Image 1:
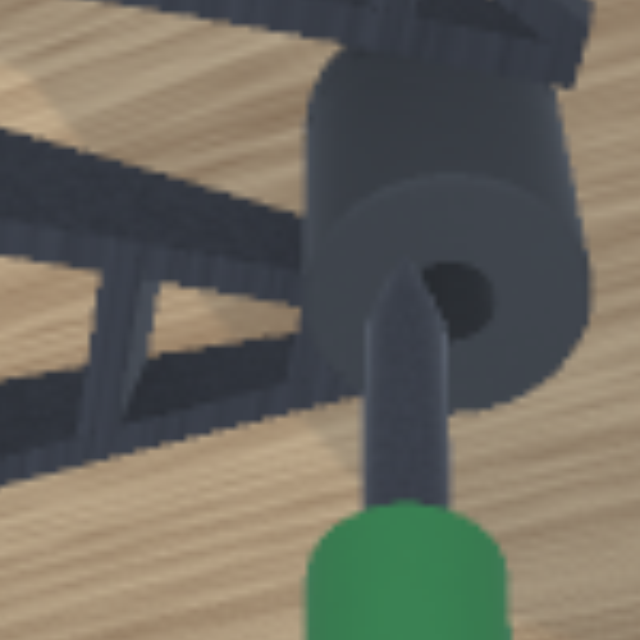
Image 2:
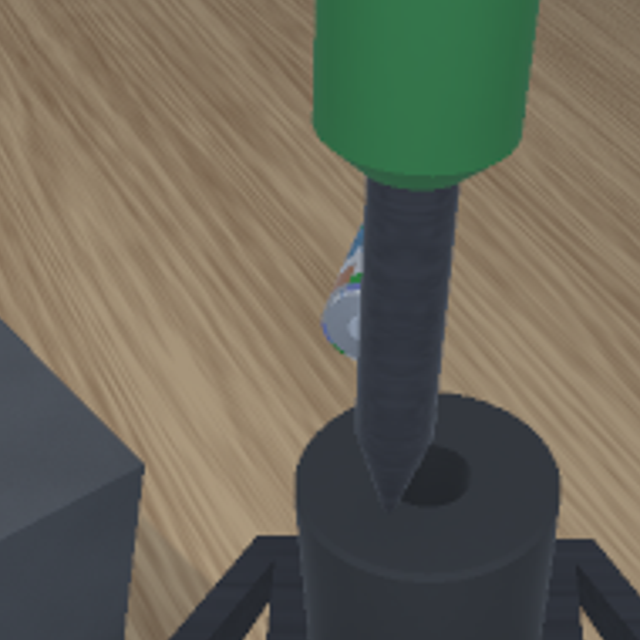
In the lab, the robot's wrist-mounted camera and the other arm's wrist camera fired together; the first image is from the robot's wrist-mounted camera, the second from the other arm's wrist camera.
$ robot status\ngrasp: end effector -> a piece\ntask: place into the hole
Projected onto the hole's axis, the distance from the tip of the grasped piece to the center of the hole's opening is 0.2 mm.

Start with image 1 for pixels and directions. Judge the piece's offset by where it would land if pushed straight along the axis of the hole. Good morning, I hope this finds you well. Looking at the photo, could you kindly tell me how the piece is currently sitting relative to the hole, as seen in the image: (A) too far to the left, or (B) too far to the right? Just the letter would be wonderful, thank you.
A

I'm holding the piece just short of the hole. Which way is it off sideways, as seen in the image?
Left.

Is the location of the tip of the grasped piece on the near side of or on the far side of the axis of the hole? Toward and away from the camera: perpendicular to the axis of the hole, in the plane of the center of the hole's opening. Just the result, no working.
Near side

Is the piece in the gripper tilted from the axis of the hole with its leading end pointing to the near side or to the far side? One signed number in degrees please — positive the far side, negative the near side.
-3
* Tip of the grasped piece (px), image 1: (404, 261)
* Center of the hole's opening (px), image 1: (448, 302)
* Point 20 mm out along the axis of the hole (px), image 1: (466, 505)
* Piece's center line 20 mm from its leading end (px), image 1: (406, 477)
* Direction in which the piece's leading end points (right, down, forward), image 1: [0.00, -0.73, 0.68]
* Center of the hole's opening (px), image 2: (427, 475)
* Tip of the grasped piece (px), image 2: (388, 509)
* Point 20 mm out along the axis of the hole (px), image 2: (432, 217)
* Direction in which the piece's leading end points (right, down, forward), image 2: [-0.07, 0.76, 0.64]
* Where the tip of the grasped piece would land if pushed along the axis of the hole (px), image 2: (389, 510)
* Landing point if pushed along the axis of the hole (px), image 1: (404, 260)

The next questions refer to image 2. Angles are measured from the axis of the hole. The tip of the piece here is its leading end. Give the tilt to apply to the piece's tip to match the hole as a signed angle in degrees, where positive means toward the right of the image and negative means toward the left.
+3°
